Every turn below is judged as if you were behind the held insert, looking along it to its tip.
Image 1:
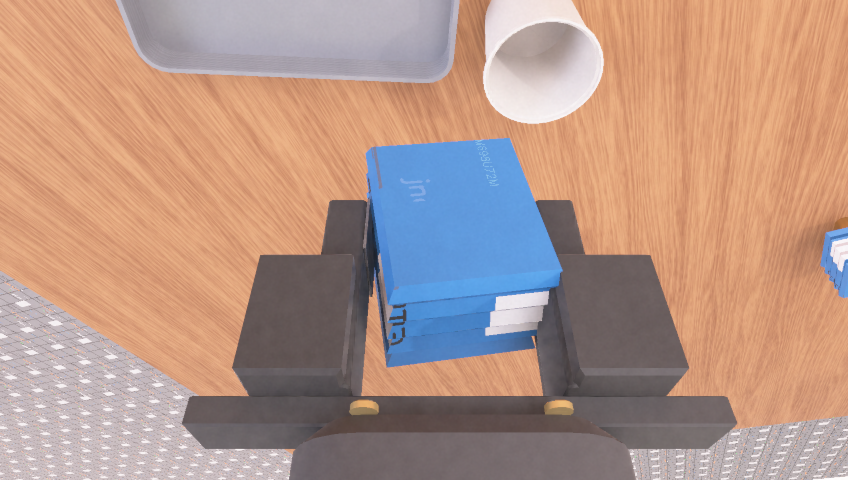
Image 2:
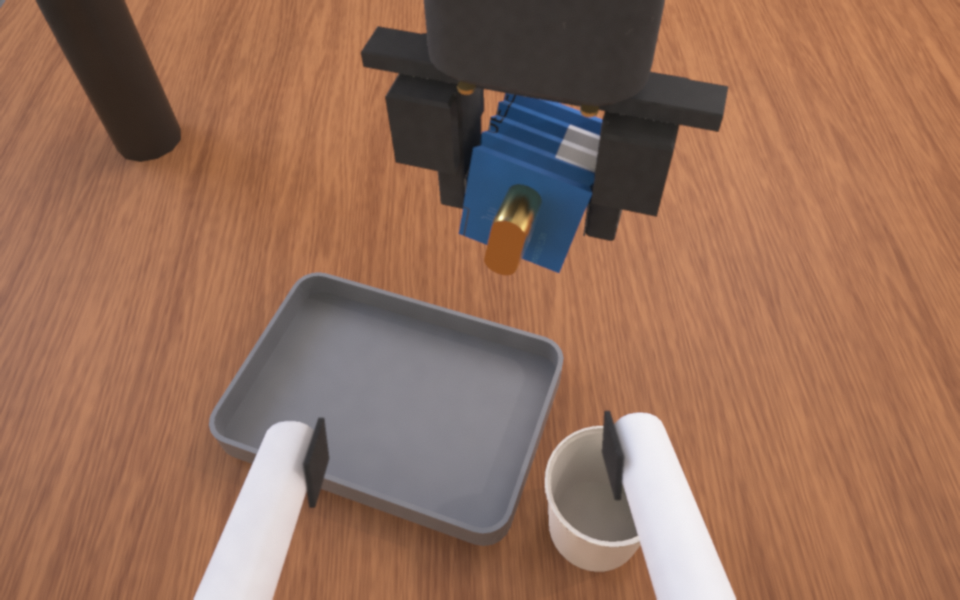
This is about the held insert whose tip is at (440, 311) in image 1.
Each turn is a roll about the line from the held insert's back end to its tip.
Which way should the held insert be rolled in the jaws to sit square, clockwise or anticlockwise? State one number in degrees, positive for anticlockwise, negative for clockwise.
-10
